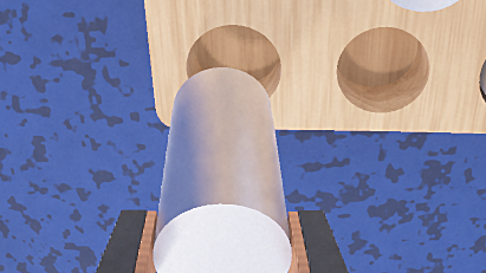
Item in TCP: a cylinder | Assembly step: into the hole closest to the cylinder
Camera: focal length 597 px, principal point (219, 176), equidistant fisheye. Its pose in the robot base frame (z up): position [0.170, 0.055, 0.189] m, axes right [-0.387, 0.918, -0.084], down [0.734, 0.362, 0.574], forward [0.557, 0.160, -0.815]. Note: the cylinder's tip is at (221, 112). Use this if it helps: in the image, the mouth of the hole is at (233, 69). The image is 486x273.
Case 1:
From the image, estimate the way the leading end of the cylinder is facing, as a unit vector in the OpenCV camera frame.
[0.00, -0.58, 0.82]
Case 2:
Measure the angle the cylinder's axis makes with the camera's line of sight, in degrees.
29 degrees
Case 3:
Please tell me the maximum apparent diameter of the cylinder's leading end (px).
98 px
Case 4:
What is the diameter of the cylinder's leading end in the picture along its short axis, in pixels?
85 px
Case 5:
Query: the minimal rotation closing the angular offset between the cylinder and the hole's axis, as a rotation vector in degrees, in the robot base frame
[4, 2, 0]
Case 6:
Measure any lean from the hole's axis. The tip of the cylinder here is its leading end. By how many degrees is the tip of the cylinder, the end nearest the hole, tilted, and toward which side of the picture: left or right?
5° to the left
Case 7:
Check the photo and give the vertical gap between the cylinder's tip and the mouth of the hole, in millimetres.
26.8 mm
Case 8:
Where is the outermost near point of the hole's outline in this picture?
(240, 25)
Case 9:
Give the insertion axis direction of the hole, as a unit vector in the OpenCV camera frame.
[0.08, -0.57, 0.81]
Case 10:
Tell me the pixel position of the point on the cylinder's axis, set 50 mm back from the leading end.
(222, 238)
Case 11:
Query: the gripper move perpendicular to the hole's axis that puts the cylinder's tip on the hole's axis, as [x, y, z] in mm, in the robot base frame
[-0.5, 1.3, 0.0]
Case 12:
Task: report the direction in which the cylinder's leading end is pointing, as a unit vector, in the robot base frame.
[0.03, -0.08, -1.00]
